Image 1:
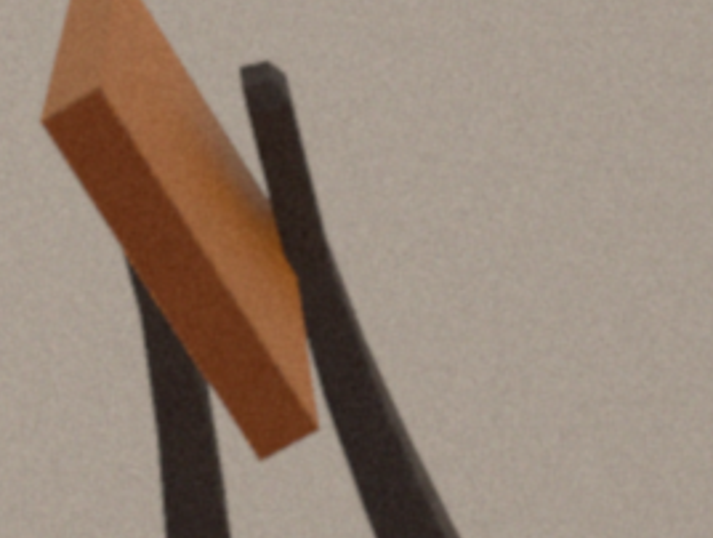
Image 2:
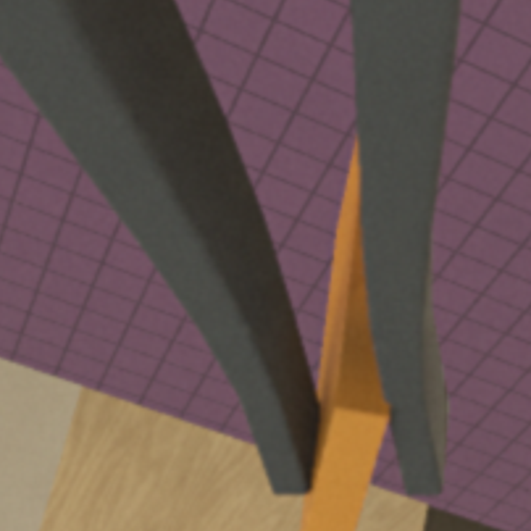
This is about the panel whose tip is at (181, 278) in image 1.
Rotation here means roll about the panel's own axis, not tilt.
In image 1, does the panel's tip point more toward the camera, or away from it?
Toward
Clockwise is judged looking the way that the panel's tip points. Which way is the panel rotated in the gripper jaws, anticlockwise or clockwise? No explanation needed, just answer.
Clockwise
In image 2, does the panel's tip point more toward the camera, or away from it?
Away
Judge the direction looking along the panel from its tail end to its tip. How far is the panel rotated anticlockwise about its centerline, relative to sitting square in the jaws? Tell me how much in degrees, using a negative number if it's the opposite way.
-17
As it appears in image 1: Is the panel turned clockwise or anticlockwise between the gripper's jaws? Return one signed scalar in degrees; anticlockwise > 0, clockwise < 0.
17
